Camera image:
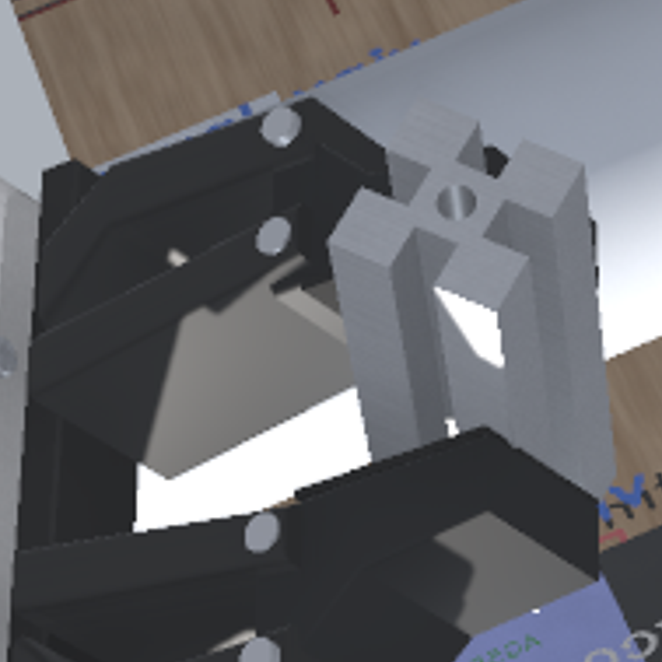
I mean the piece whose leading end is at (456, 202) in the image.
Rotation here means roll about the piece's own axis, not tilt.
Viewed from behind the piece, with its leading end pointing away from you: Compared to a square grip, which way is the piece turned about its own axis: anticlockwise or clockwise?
Anticlockwise
